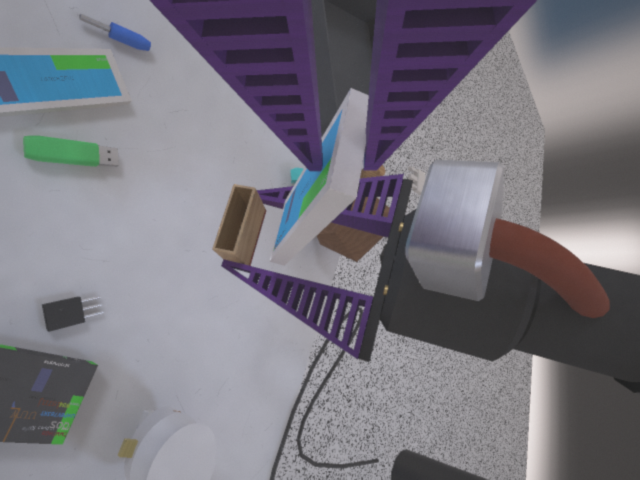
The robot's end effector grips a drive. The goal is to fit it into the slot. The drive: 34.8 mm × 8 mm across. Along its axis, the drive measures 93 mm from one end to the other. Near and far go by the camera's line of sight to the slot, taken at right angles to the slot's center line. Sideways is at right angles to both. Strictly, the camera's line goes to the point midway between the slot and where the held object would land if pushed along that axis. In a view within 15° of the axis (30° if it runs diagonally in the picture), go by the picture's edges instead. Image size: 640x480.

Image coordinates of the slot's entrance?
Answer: (234, 217)
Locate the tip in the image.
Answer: (284, 232)
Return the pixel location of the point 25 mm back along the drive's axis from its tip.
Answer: (296, 217)
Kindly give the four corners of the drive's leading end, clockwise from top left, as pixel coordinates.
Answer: (285, 201), (298, 205), (284, 265), (269, 261)
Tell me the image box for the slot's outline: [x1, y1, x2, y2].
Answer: [214, 186, 252, 251]
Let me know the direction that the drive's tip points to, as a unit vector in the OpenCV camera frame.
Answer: [-0.30, 0.27, 0.91]
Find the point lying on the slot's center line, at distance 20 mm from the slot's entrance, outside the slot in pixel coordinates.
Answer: (222, 201)
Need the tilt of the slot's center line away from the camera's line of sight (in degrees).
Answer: 28°
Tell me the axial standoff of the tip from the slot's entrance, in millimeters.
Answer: 2 mm
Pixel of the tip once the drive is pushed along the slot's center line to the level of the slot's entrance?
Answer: (285, 233)
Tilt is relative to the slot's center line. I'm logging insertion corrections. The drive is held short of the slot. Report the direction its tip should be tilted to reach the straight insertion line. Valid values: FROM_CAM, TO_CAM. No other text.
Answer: TO_CAM
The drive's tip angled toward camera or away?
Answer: away
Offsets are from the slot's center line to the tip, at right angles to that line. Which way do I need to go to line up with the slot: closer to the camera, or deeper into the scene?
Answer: Deeper into the scene.
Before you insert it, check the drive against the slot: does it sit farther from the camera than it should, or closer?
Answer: Closer
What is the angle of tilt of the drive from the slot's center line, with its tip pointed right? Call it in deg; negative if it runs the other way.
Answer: -16
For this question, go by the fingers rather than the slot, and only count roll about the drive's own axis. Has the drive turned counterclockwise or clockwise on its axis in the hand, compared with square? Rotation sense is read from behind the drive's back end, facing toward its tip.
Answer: clockwise
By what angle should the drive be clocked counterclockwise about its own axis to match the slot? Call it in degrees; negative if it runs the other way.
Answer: -1
